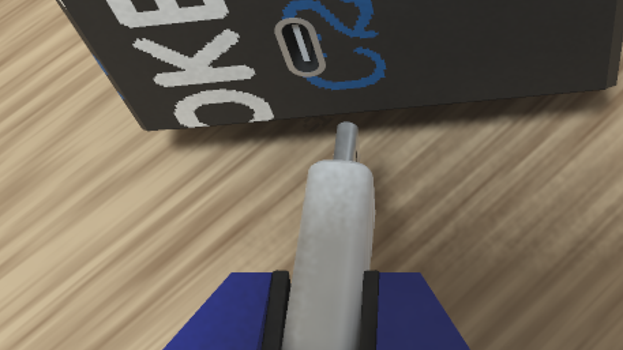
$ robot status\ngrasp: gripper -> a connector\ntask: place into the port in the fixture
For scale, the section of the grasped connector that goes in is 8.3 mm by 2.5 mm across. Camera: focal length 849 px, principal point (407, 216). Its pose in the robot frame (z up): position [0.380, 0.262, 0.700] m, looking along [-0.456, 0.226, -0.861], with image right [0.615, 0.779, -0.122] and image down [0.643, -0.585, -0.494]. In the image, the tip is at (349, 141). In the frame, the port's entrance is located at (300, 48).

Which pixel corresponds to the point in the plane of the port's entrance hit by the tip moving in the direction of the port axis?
(350, 81)
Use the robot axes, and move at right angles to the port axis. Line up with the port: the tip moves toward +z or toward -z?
+z
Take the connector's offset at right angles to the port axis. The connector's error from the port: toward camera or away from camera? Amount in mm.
Away from camera, 6 mm.
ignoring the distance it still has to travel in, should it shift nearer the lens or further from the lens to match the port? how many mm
nearer the lens, 6 mm
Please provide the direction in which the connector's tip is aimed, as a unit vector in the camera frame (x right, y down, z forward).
[0.06, -0.85, 0.51]
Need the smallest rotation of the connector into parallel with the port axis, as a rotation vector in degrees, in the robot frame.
[1, 1, 5]
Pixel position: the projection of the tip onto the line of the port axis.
(297, 109)
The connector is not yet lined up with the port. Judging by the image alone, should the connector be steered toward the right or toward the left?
Toward the left
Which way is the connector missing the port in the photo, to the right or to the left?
It's missing it to the right.
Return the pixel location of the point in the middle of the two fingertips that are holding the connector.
(328, 295)
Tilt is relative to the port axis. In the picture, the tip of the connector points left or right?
right
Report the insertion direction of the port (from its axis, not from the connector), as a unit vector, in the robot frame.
[-0.80, 0.60, 0.00]
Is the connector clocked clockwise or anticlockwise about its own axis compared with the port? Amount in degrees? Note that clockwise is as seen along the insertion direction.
Clockwise, 7°
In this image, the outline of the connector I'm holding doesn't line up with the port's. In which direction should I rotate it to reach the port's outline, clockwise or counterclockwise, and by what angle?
Counterclockwise, 7°.
